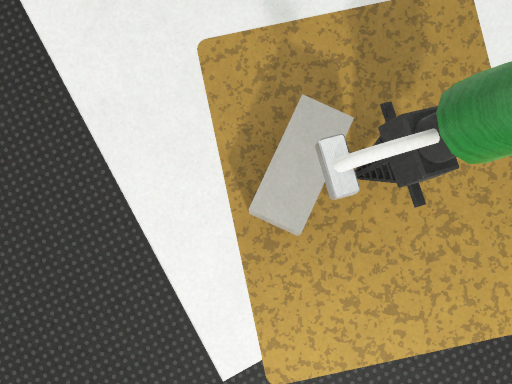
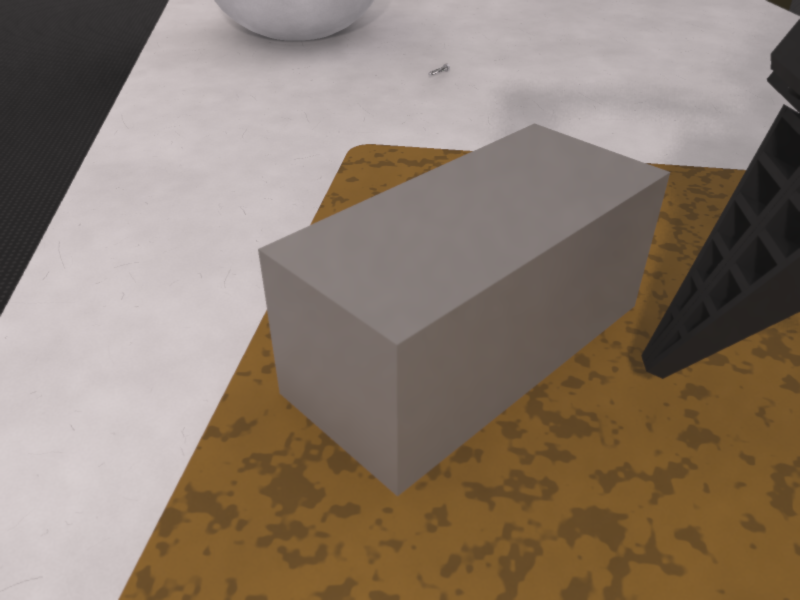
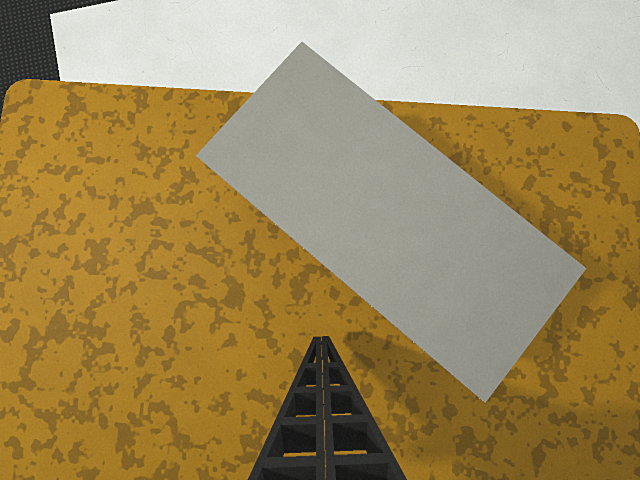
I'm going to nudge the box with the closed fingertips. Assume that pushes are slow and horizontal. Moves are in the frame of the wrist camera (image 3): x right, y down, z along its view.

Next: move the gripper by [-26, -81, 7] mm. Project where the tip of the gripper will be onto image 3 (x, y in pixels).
[274, 191]

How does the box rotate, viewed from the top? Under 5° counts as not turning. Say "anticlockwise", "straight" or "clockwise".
clockwise
